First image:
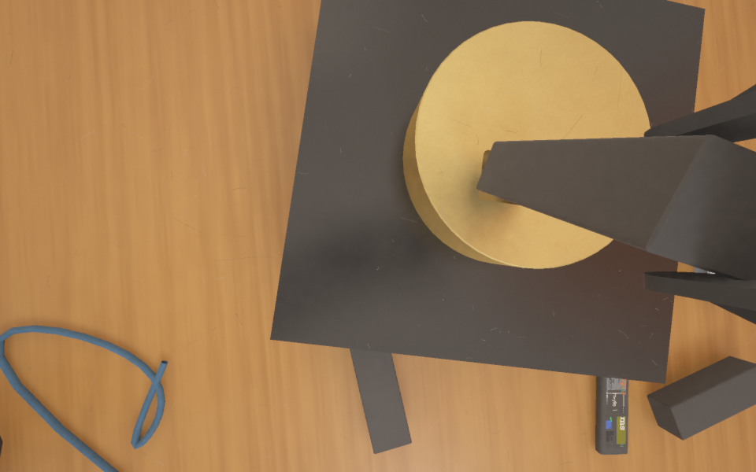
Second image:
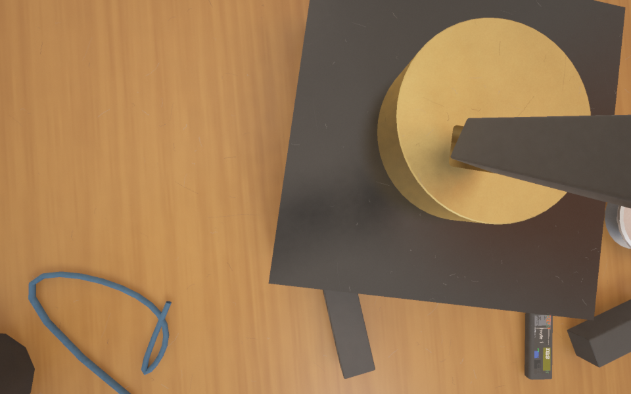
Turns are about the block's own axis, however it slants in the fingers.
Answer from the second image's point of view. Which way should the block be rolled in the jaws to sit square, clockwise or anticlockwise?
anticlockwise
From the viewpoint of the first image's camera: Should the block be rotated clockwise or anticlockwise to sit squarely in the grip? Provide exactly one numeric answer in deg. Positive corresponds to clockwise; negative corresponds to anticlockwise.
-17
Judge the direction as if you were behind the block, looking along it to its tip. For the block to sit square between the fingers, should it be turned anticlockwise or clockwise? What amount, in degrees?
anticlockwise, 17°
